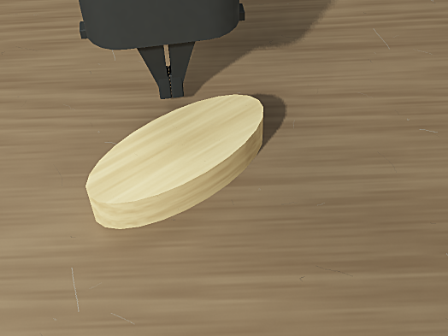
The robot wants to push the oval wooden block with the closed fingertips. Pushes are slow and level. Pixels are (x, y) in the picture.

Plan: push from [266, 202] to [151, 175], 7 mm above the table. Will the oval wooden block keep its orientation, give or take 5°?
No.
